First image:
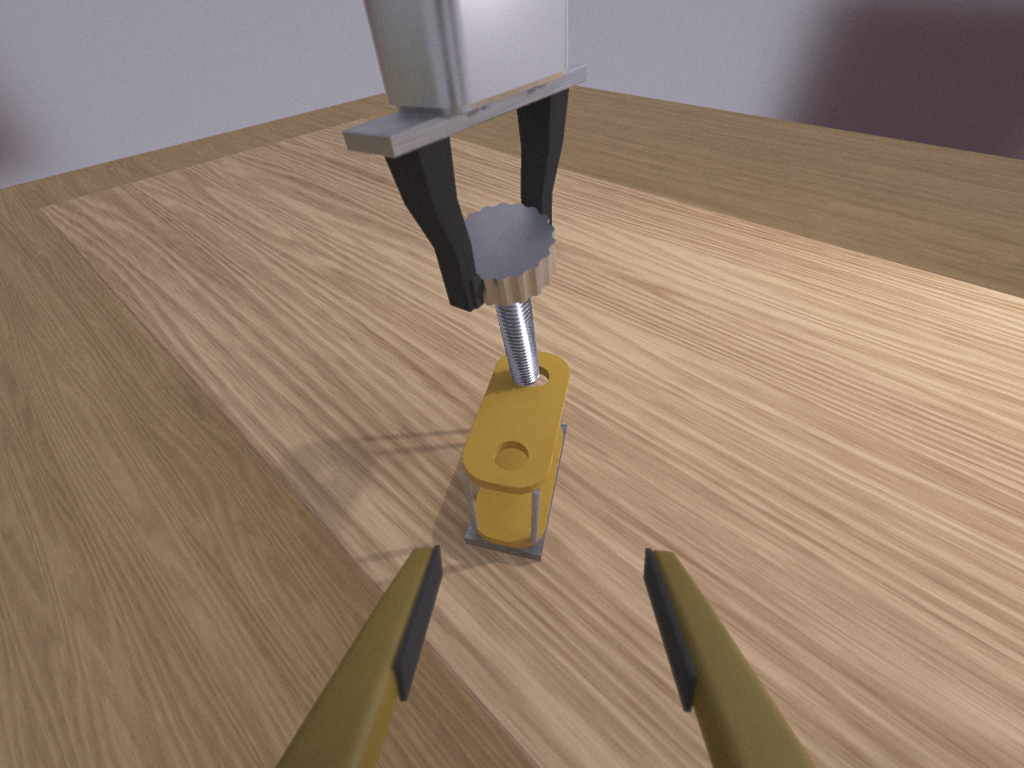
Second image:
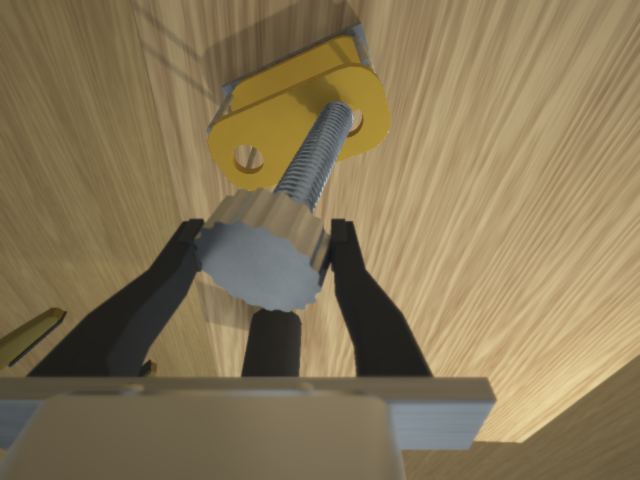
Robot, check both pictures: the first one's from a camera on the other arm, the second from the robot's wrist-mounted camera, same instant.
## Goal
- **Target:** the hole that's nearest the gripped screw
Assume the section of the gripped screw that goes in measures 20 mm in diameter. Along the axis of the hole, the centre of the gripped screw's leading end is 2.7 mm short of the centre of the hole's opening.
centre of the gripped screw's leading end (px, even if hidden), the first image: x=525, y=374
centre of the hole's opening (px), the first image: x=534, y=375
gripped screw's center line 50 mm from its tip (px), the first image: x=518, y=333
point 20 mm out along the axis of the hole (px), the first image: x=535, y=354
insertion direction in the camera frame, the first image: [0.02, 0.69, 0.72]
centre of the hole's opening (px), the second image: x=345, y=121
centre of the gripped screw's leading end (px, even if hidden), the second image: x=337, y=116
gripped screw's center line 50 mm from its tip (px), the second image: x=314, y=161
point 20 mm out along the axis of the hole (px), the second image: x=347, y=135
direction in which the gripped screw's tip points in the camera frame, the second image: [0.27, -0.69, 0.67]
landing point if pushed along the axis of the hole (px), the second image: x=337, y=114
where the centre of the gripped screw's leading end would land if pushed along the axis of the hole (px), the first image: x=525, y=377
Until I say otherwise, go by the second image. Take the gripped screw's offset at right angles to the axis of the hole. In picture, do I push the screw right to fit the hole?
Yes
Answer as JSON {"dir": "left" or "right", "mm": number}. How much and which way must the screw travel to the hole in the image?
{"dir": "right", "mm": 4.3}
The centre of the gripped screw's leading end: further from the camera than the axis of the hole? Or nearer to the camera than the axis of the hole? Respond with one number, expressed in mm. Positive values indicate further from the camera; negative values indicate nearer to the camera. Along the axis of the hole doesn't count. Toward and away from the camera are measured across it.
-4.9
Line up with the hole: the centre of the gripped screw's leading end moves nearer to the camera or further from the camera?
further
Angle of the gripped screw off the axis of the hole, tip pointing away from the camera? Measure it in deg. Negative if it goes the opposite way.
-2.0
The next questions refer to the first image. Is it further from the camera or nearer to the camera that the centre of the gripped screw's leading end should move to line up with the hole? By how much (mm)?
further, 1.9 mm
